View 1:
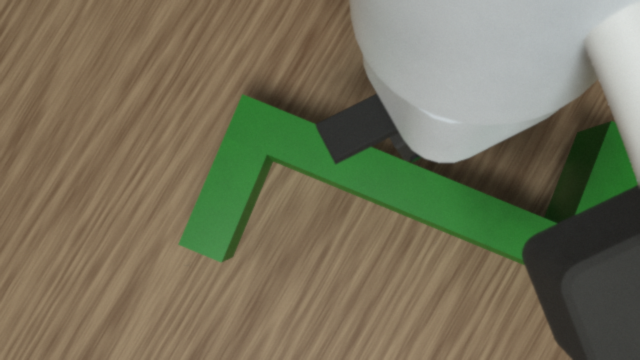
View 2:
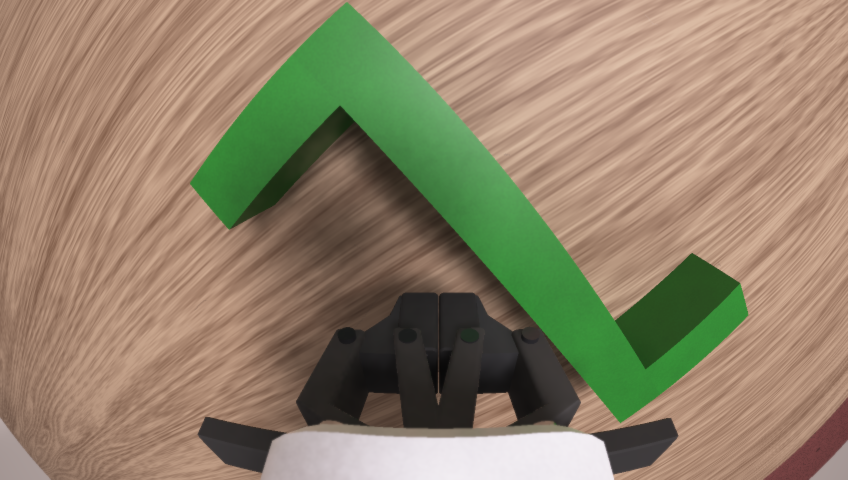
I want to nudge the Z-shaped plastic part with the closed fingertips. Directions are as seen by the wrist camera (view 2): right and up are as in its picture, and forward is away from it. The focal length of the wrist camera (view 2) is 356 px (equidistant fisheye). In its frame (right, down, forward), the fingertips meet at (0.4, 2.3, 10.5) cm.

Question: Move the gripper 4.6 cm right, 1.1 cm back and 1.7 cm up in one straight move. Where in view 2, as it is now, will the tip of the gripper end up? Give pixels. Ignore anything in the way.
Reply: (600, 262)

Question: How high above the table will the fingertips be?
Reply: 3.1 cm

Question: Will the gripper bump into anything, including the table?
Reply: Yes.
